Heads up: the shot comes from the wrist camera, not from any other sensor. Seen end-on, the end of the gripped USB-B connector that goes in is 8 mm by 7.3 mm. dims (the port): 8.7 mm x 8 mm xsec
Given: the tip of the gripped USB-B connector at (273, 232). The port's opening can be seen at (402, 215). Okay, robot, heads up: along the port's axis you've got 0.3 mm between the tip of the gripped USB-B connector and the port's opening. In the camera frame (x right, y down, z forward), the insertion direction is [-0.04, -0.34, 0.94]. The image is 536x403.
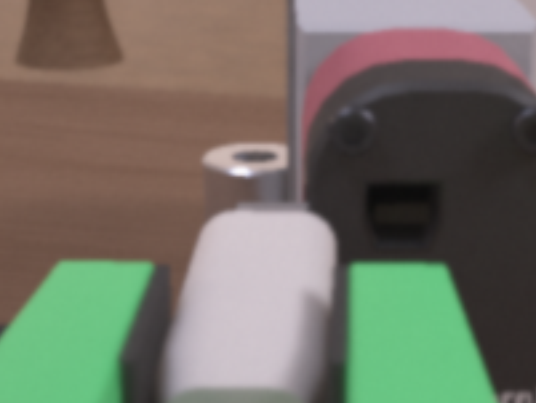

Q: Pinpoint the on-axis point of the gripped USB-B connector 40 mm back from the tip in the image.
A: (249, 375)

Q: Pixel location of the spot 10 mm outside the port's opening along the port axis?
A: (410, 243)

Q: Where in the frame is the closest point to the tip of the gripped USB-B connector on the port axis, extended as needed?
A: (403, 216)

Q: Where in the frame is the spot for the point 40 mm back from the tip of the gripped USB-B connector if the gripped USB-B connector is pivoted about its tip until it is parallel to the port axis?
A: (270, 374)

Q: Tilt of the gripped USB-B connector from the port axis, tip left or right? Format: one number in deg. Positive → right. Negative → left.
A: 3

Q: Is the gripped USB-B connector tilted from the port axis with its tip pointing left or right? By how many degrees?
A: right, 3 degrees

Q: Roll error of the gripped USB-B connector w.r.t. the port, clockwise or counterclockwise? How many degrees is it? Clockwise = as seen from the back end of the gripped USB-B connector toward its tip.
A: 0 degrees

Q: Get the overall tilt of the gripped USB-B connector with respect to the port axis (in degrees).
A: 3 degrees
